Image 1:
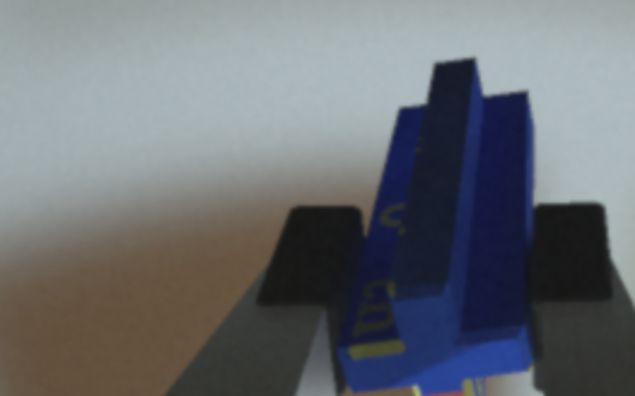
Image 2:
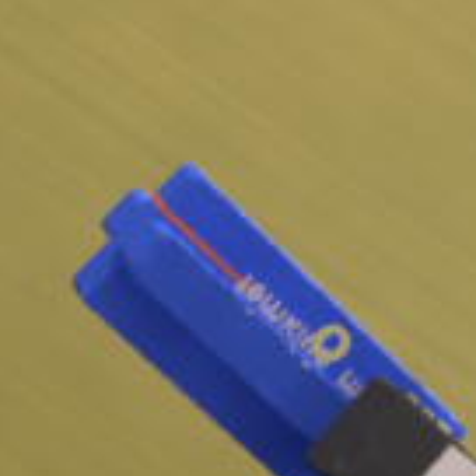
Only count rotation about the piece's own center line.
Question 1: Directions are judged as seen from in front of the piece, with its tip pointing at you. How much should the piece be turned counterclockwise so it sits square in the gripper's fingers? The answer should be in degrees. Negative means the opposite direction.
8.1
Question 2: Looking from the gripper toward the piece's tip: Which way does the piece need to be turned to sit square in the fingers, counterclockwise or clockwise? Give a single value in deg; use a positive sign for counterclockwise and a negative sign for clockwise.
-8.1
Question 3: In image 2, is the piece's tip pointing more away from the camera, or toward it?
Toward
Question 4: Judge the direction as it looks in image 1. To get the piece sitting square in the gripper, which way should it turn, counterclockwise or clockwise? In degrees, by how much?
Clockwise, 8.1°
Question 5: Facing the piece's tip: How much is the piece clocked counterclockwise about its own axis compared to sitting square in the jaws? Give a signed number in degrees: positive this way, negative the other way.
-8.1
